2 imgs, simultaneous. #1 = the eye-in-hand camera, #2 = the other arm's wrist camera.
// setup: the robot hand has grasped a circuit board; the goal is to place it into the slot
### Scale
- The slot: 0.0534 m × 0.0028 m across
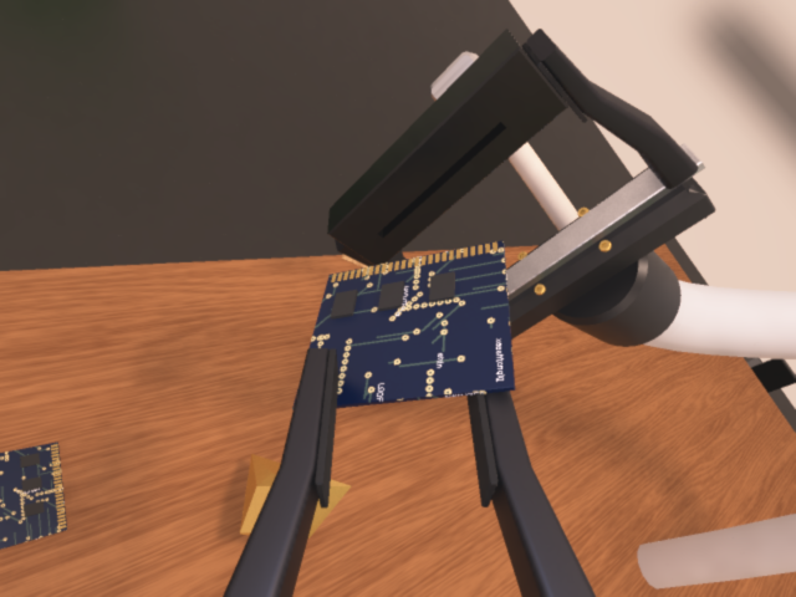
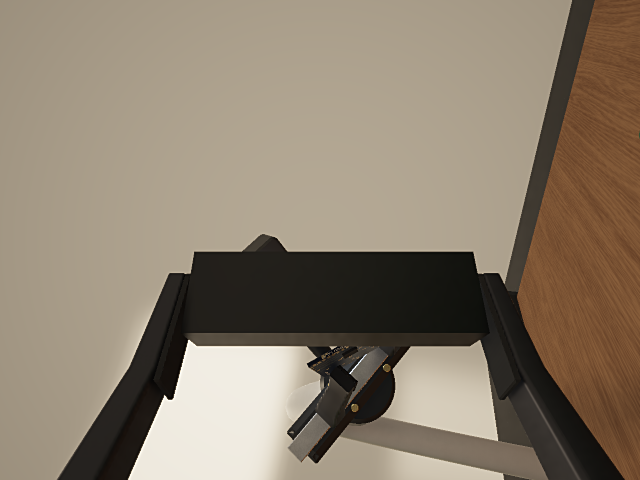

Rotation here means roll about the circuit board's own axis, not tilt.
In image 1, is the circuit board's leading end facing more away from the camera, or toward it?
Away
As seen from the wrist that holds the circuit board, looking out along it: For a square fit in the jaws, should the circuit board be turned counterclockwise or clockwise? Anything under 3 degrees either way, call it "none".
Clockwise
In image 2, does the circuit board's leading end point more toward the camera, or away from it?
Toward
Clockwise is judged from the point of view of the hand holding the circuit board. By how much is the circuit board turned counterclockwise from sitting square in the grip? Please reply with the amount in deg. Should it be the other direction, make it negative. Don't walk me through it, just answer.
21
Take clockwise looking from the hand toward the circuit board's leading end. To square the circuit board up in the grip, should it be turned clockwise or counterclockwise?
Clockwise
